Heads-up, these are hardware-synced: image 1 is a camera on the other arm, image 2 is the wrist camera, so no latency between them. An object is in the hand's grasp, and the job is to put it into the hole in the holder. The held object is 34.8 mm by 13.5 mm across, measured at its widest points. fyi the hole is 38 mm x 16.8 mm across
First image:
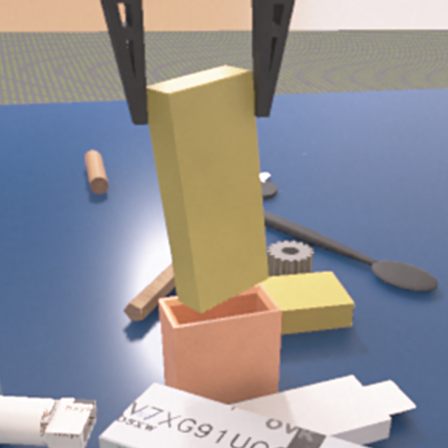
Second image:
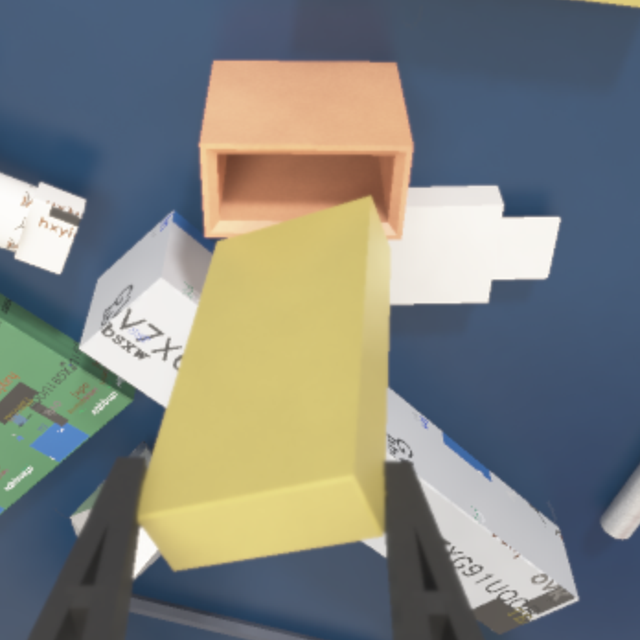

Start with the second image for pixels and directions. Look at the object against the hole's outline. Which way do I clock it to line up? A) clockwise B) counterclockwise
A
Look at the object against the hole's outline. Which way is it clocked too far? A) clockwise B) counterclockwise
B
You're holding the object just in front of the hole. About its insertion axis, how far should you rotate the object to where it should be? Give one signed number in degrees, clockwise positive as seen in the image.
+23°
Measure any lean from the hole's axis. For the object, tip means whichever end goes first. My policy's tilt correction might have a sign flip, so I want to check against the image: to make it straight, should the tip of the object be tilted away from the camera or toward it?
The tip should be tilted toward the camera.
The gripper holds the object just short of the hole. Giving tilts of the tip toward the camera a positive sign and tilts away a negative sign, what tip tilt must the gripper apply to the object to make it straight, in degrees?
+2°
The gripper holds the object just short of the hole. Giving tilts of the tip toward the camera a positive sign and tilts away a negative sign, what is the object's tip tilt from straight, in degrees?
-2°
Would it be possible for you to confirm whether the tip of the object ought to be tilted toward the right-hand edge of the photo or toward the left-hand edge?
It ought to be tilted toward the left-hand edge.
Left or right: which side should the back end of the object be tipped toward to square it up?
Right
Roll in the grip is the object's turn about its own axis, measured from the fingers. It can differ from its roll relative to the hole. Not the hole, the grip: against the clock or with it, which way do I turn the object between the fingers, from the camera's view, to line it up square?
with
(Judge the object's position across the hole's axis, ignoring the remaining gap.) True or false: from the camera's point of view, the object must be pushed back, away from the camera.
False
